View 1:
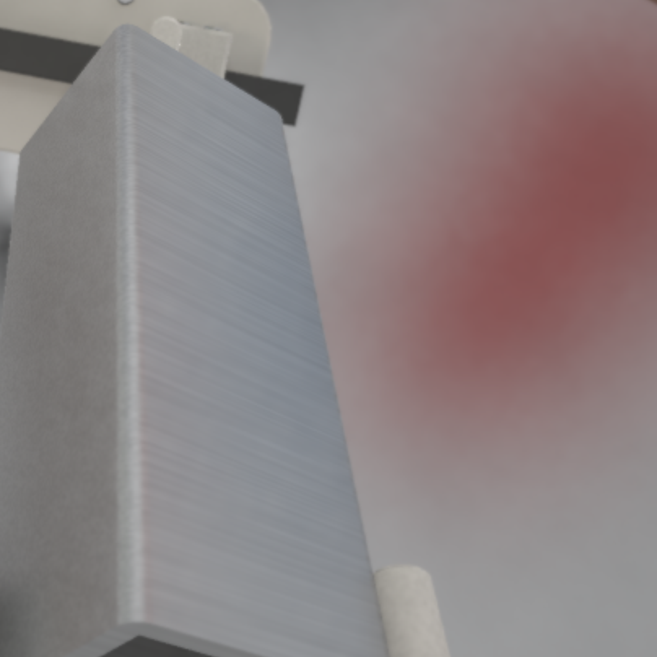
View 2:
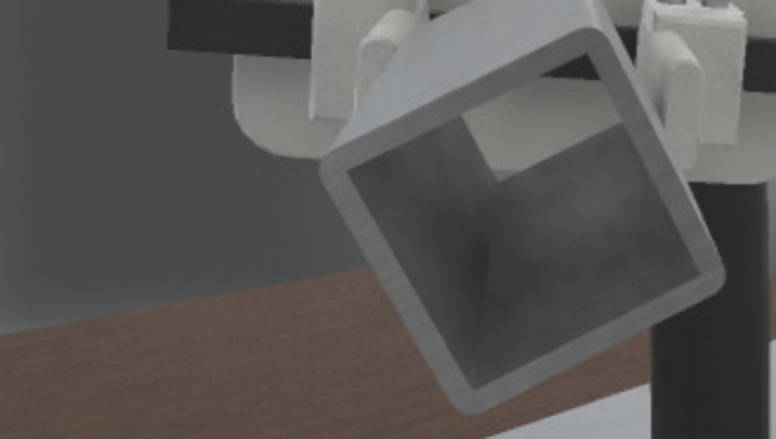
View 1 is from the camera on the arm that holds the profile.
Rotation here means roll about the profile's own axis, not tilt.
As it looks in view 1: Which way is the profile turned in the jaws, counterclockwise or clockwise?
Clockwise
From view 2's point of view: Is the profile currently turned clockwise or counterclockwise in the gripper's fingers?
Counterclockwise
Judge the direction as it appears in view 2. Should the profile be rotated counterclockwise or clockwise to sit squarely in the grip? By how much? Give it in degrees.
31 deg clockwise
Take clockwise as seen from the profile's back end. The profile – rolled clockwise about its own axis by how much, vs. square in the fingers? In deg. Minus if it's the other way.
31
